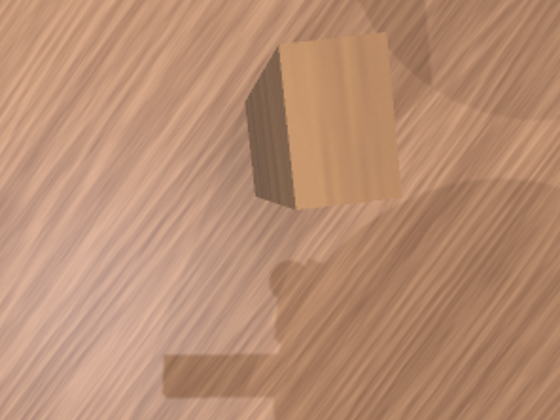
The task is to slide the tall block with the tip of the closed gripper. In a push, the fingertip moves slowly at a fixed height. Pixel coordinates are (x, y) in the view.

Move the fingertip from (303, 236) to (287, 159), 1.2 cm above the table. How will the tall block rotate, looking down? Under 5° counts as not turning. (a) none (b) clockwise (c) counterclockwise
a
